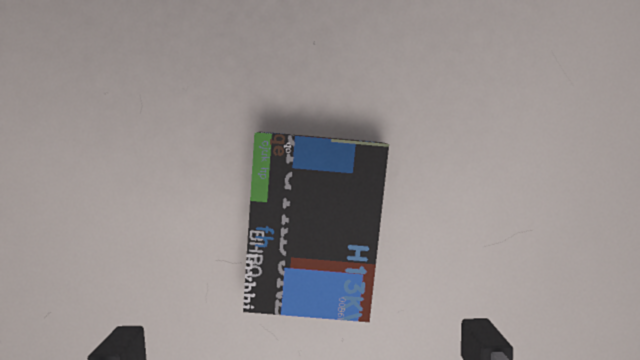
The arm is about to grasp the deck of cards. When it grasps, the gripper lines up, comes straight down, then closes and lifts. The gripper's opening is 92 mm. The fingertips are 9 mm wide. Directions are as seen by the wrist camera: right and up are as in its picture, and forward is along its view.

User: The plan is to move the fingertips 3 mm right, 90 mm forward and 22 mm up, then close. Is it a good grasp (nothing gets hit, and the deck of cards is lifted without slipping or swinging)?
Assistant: Yes

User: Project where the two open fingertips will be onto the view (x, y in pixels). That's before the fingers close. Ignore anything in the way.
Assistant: (227, 231) and (407, 227)

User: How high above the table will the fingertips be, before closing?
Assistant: 12 mm

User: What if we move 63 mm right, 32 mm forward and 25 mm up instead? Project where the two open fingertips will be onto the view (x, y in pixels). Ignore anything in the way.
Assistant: (353, 243) and (601, 237)

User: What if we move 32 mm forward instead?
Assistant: (182, 309) and (430, 304)

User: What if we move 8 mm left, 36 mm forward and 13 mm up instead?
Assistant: (163, 273) and (406, 268)

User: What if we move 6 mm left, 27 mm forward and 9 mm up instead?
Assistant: (162, 288) and (418, 282)

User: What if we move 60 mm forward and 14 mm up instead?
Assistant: (204, 256) and (413, 252)

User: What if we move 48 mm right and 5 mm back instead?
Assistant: (311, 350) and (637, 343)
